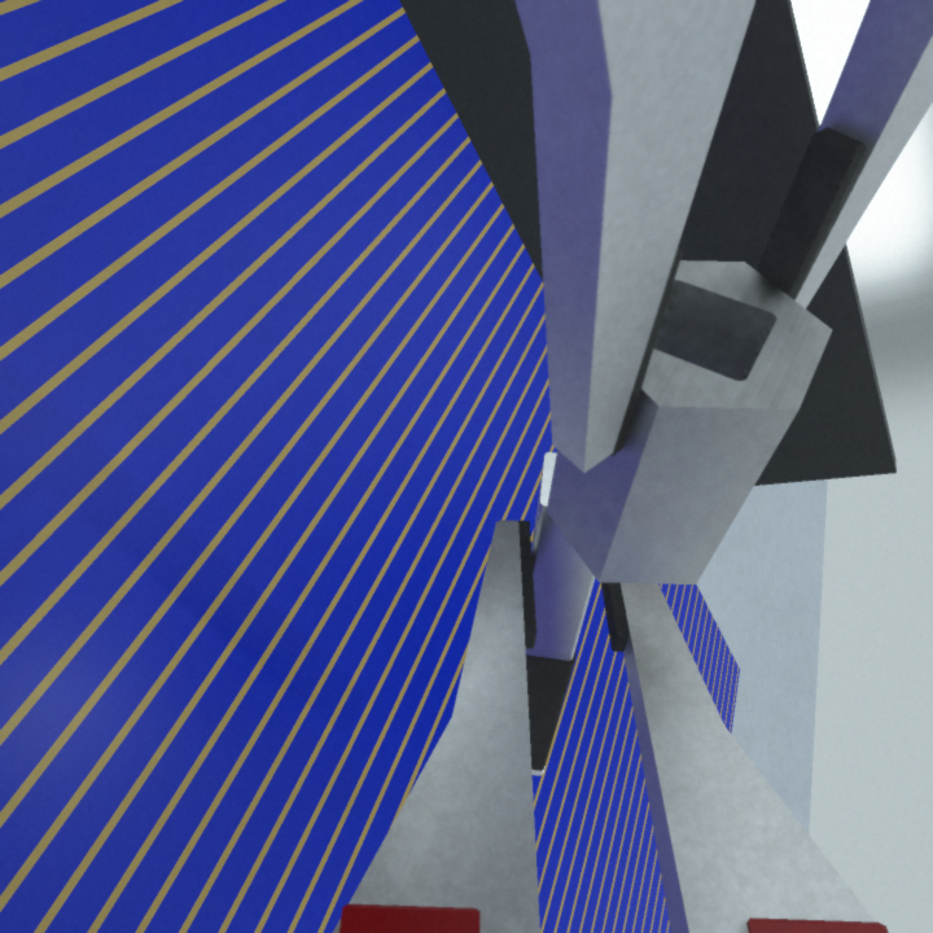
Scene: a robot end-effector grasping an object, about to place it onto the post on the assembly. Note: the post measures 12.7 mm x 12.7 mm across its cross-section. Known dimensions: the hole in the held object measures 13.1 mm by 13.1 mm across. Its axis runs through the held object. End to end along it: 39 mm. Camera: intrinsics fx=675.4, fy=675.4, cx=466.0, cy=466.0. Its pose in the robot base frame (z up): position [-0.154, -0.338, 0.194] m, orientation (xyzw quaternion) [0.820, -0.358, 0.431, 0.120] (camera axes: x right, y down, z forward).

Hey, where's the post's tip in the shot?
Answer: [578, 481]
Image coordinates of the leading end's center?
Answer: [636, 514]
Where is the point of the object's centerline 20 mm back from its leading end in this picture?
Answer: [666, 433]
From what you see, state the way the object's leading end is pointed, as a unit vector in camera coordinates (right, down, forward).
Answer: [-0.01, 0.61, 0.79]
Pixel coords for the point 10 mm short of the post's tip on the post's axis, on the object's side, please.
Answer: [586, 442]
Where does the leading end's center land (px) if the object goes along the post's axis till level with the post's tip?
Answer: [629, 535]
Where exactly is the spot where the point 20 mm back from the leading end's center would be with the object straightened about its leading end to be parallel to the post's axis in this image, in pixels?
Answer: [664, 425]
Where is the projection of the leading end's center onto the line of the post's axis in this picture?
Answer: [582, 460]
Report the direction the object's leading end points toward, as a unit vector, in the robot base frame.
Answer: [0.07, -0.83, -0.55]
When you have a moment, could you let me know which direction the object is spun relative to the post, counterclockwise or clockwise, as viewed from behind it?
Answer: Clockwise
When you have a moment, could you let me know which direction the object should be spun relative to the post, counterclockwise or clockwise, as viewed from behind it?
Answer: Counterclockwise
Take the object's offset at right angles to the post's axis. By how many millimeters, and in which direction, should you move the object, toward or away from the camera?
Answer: 9 mm away from the camera
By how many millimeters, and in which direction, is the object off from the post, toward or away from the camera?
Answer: 9 mm toward the camera
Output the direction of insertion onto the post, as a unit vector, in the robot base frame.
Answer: [0.00, -0.85, -0.53]
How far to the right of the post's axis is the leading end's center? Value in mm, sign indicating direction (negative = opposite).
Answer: 11
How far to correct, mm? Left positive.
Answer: 11 mm
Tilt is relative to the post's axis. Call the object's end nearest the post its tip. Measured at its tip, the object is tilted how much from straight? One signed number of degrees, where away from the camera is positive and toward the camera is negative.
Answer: +4°
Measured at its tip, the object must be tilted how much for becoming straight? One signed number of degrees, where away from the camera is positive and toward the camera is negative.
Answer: -4°
